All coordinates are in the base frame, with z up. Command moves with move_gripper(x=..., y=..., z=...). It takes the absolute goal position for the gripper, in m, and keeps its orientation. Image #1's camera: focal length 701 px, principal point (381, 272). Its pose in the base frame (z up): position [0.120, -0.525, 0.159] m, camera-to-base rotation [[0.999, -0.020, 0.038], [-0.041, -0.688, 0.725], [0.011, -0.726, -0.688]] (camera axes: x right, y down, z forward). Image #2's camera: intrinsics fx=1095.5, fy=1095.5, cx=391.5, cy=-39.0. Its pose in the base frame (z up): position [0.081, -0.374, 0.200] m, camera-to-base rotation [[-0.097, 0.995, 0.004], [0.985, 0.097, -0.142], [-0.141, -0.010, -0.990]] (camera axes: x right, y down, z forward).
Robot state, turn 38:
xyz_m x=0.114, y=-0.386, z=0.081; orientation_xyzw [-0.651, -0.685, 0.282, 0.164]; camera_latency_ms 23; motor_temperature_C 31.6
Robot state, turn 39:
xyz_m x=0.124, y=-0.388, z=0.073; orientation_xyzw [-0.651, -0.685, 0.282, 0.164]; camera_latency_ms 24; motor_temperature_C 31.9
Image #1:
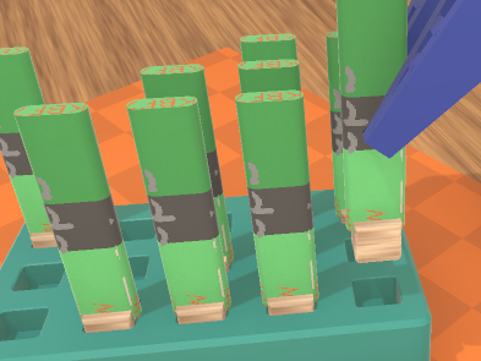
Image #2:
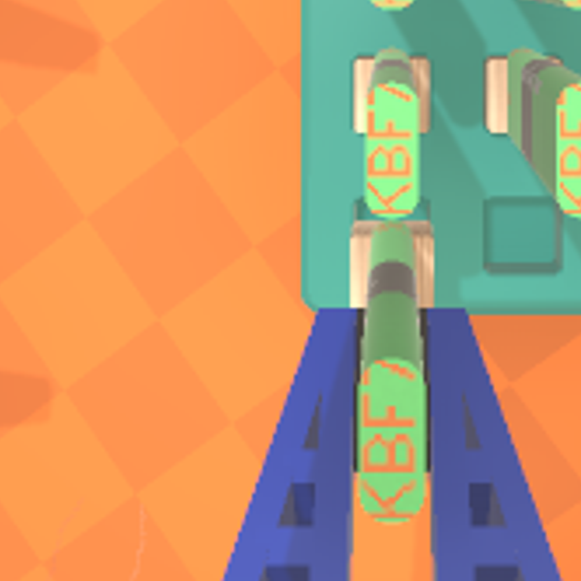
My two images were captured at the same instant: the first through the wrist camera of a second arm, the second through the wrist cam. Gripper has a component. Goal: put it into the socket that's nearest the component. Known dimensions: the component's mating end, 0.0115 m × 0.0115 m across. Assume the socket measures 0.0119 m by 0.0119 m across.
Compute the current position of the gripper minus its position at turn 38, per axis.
x=0.010, y=-0.002, z=-0.008

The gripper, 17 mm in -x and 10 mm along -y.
move_gripper(x=0.107, y=-0.398, z=0.073)

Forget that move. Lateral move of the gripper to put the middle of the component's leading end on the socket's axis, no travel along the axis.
move_gripper(x=0.124, y=-0.388, z=0.073)
